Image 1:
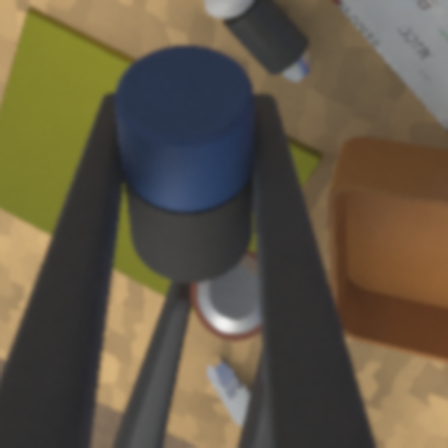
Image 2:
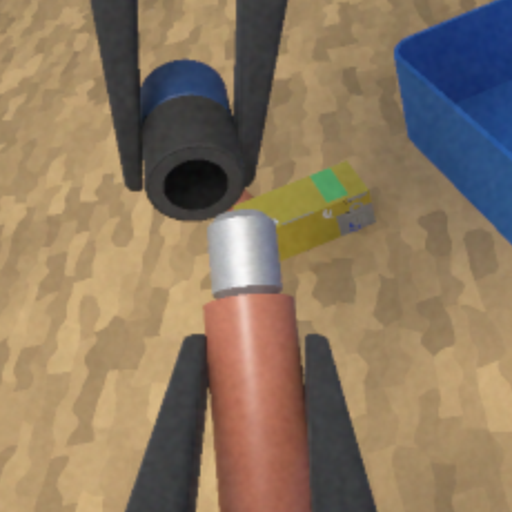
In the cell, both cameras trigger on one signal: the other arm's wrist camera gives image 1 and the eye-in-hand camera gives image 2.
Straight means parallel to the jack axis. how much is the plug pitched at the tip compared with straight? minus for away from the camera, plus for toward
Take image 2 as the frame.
+31°
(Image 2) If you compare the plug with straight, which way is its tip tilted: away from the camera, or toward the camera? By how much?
Toward the camera, 31 degrees
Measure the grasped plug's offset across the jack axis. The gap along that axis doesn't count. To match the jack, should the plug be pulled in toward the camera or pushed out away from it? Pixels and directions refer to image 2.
Pushed out
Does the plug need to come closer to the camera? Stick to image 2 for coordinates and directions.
No.
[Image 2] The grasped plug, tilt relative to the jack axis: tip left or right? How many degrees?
5 degrees right
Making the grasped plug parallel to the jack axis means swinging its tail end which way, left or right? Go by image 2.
right
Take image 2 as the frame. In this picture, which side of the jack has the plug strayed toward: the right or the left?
It has strayed toward the right.
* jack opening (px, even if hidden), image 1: (191, 228)
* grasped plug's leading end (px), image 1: (234, 292)
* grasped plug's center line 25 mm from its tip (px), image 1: (234, 293)
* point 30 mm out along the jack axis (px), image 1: (197, 343)
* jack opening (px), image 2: (195, 185)
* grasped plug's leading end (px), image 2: (240, 216)
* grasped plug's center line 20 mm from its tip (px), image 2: (252, 342)
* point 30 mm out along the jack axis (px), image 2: (215, 316)
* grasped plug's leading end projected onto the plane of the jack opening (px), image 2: (231, 172)
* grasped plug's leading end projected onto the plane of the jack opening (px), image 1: (233, 244)
